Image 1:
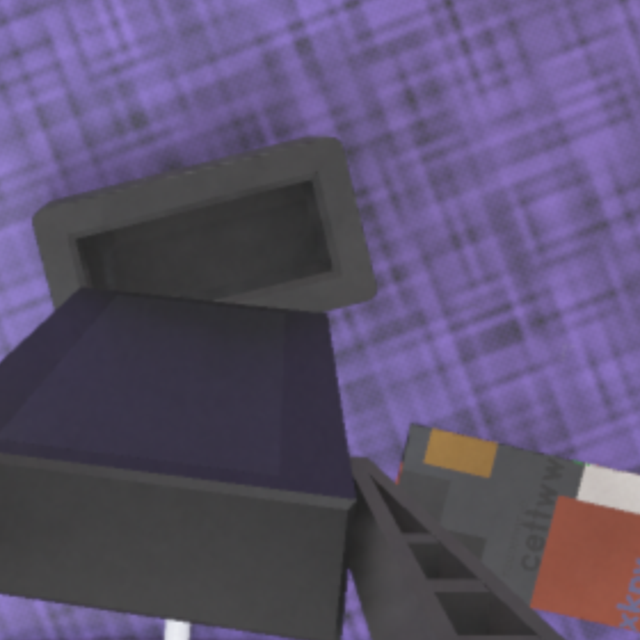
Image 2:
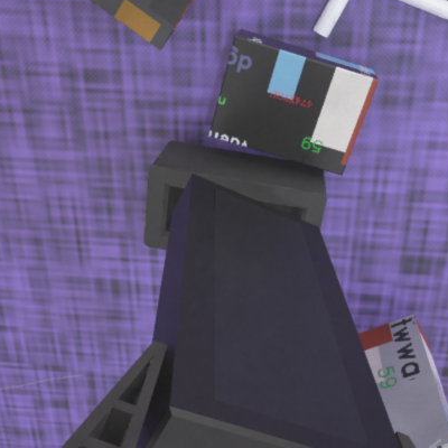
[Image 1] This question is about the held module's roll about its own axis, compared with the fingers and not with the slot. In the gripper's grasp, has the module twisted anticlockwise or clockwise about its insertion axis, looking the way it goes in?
Clockwise
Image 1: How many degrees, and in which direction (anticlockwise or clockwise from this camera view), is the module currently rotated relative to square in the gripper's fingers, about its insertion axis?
4°, clockwise
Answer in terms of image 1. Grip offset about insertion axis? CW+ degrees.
+4°
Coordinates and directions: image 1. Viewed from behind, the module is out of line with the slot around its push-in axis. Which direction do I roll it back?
Counterclockwise
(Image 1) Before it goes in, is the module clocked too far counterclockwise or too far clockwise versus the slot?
clockwise
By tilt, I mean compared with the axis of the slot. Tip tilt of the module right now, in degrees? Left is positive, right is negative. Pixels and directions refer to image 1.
-9°
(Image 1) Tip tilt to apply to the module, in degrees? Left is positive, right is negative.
+9°
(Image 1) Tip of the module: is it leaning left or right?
Right.
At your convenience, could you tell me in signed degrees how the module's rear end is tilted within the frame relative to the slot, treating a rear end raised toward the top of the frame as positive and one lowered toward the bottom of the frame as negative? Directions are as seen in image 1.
-2°
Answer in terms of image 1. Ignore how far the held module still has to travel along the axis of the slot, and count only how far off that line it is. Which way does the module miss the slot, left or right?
left
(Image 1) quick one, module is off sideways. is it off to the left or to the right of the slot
to the left
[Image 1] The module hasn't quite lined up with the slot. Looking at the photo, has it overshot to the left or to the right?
It has overshot to the left.
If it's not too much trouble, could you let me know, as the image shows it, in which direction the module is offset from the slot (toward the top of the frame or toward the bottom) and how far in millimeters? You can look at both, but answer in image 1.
Toward the bottom of the frame, 14.8 mm
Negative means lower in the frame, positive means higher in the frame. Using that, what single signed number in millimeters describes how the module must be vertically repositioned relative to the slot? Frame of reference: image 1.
+14.8 mm
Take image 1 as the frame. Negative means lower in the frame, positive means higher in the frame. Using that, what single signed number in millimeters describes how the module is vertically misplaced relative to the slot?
-14.8 mm
